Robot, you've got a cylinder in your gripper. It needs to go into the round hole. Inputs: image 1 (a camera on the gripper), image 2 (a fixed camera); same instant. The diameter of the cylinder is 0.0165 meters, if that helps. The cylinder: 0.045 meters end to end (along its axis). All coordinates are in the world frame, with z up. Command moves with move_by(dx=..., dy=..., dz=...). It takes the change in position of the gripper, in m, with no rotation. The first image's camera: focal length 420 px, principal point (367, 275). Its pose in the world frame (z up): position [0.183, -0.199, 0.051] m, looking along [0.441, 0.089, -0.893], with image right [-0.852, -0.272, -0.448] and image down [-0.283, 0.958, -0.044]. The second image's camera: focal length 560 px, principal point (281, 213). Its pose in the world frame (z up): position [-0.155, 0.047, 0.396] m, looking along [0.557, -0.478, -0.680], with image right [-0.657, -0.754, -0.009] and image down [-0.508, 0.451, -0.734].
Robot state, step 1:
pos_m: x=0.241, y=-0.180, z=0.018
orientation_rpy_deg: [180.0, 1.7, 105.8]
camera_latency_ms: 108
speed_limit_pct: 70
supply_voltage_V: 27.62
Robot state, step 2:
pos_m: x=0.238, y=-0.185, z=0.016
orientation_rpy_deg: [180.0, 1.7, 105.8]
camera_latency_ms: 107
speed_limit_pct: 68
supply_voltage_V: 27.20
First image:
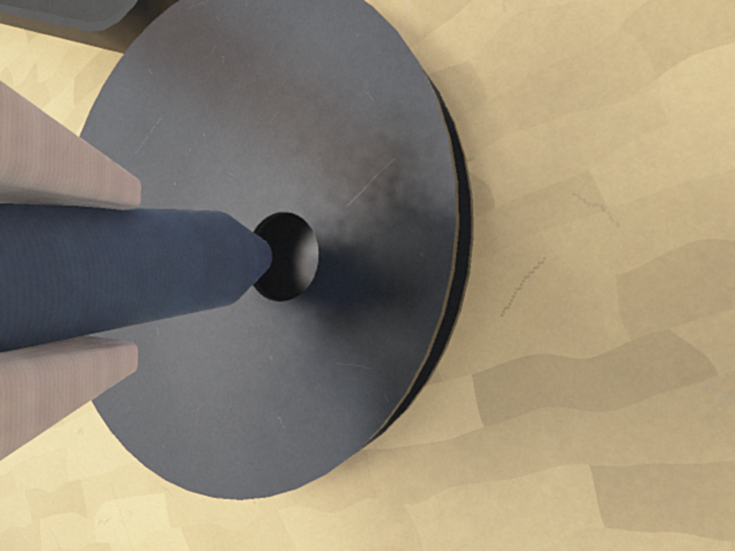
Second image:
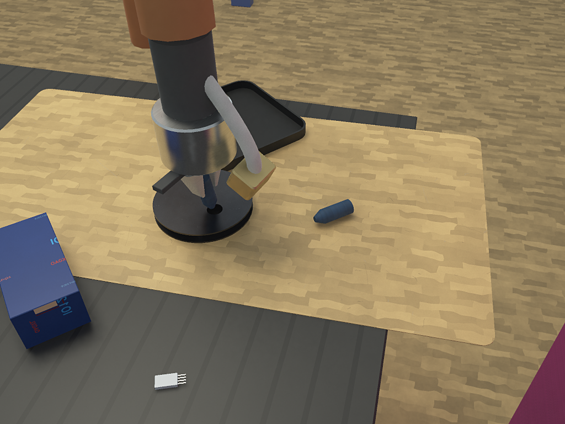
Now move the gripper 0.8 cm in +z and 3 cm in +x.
move_by(dx=0.030, dy=0.000, dz=0.008)
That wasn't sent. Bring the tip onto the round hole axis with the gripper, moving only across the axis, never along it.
move_by(dx=-0.004, dy=-0.001, dz=0.000)
